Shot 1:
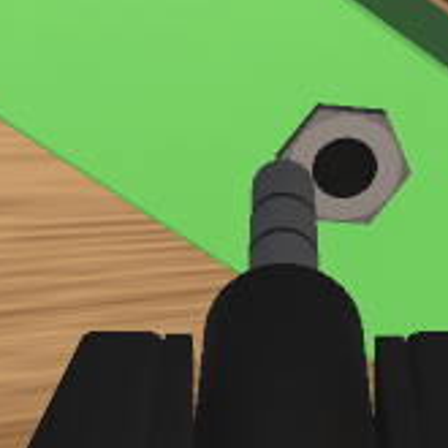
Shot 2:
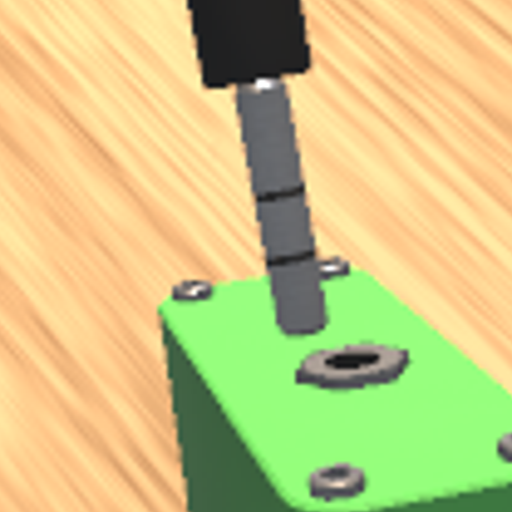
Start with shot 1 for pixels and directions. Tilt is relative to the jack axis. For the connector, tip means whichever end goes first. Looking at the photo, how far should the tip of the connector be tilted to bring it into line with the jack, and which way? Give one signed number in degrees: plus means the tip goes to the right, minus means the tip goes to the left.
-6°

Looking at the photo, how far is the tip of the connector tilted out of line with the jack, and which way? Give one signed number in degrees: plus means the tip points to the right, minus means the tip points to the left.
6°

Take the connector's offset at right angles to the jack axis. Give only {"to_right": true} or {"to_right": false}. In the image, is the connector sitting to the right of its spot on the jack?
{"to_right": false}

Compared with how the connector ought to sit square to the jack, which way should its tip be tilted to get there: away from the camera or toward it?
Toward it
